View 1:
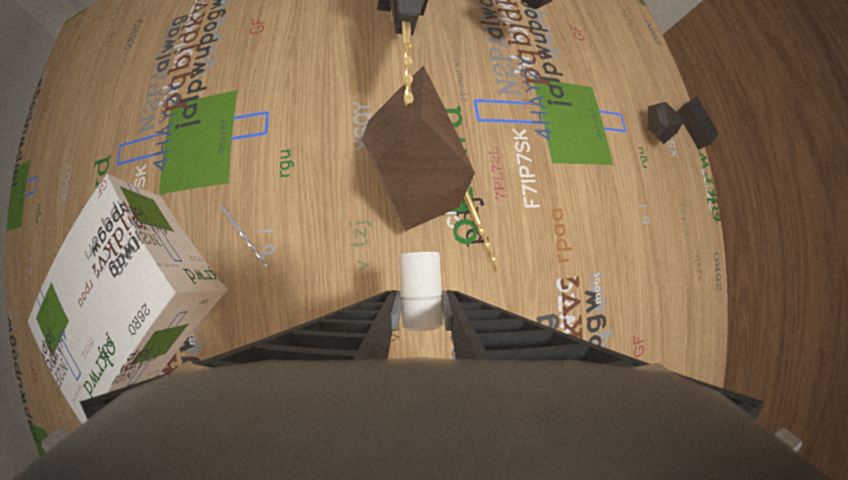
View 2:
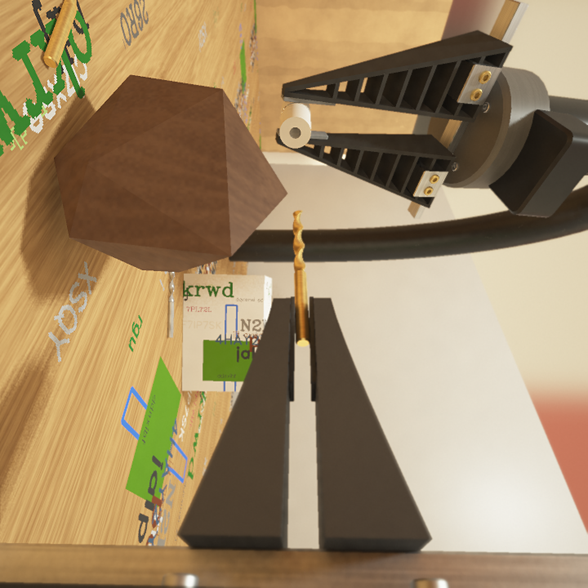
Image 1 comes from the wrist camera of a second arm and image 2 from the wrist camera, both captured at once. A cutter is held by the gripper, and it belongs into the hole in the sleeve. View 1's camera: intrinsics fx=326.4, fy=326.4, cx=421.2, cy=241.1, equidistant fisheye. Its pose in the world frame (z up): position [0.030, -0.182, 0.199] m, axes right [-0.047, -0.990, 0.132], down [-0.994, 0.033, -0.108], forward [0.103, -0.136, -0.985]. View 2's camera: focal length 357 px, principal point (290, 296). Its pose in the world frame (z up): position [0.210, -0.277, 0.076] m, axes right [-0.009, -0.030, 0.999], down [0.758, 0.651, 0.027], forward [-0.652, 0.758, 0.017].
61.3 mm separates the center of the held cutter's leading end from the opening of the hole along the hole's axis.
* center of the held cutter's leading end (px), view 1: (408, 104)
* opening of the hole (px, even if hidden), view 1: (419, 253)
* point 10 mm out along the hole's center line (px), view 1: (417, 227)
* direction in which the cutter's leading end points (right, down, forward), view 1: [0.04, 1.00, -0.08]
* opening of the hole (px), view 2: (295, 133)
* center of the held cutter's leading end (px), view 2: (297, 212)
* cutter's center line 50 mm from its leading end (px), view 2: (302, 319)
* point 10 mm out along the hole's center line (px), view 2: (295, 142)
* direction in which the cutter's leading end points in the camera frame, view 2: [-0.01, -0.76, 0.65]
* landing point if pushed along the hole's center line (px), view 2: (298, 136)
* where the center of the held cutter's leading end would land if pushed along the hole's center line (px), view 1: (415, 253)
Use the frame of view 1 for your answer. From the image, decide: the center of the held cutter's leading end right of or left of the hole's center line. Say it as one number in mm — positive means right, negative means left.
-1.4
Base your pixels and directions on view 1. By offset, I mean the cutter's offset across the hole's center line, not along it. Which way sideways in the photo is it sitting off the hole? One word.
left
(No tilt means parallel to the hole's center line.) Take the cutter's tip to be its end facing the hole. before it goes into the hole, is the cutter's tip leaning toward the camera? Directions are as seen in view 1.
no
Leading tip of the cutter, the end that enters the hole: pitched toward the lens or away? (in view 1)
Away
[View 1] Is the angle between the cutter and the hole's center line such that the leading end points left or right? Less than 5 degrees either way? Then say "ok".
ok
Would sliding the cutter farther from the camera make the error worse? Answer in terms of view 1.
No
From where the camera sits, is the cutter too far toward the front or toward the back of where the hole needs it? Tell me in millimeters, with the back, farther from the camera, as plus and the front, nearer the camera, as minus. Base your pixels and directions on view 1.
-1.7 mm
